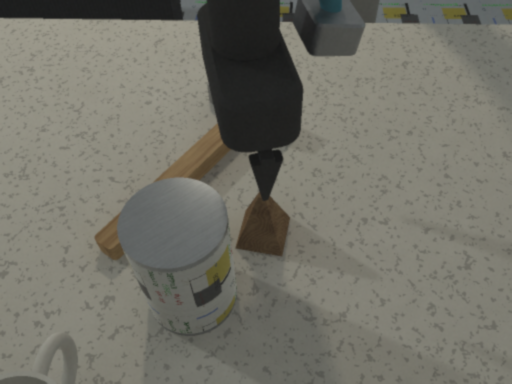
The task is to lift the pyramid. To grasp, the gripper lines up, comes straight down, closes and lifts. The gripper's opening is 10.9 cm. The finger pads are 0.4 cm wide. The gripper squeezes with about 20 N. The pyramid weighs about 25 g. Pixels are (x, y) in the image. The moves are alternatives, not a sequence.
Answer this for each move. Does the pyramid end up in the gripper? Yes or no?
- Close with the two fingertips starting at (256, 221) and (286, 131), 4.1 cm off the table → Yes
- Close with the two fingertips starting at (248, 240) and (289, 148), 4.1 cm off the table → Yes
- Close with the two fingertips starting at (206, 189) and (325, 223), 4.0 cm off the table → Yes
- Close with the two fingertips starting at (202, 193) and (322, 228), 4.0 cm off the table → Yes
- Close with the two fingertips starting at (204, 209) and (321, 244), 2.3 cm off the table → Yes
